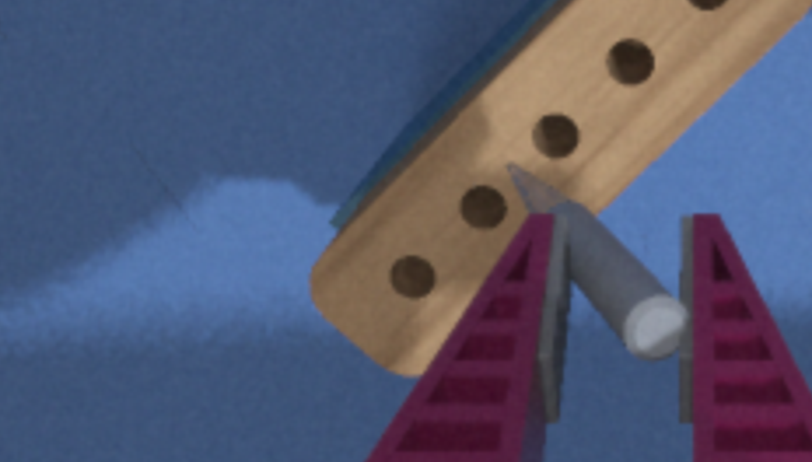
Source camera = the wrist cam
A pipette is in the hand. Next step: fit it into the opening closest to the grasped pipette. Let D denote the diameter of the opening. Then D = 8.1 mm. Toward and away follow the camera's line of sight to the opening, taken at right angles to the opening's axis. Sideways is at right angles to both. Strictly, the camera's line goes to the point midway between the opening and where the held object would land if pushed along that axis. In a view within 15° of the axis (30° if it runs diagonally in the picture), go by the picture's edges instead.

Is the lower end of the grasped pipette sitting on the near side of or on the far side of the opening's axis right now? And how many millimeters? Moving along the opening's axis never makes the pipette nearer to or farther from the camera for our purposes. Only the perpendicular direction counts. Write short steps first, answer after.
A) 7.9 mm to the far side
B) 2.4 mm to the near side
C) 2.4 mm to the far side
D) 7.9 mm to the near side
Leading end at (510, 166), opening at (555, 136)
Gap along the axis ≈ 16.8 mm
Pushed straight in, it lands at (523, 137)
Its miss has a component of 13.4 px to the far side
Scale that way ≈ 5.63 px/mm
Offset = 13.4 / 5.63 = 2.4 mm
Answer: C
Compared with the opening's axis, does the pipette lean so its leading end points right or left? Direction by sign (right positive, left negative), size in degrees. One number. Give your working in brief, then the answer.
Leading end at (510, 166)
50 mm back along its center line: (603, 269)
If it were straight, that would be at (457, 283)
The difference has a component of 129.5 px right
At about 8.06 px/mm, that's 129.5 / 8.06 = 16.1 mm
Its rear end leans asin(16.1 / 50) = 19° that way, so its leading end points left
Answer: -19
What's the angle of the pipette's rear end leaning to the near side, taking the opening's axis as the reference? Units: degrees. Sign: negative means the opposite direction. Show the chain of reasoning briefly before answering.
Leading end at (510, 166)
50 mm back along its center line: (603, 269)
If it were straight, that would be at (457, 283)
The difference has a component of 57.6 px to the near side
At about 7.51 px/mm, that's 57.6 / 7.51 = 7.7 mm
Its rear end leans asin(7.7 / 50) = 9° that way, so its leading end points to the far side
Answer: 9
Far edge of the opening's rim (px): (546, 157)
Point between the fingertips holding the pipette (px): (625, 248)
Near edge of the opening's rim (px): (564, 115)
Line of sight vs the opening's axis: 17°
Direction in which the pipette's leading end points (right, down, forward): [-0.36, -0.24, 0.90]
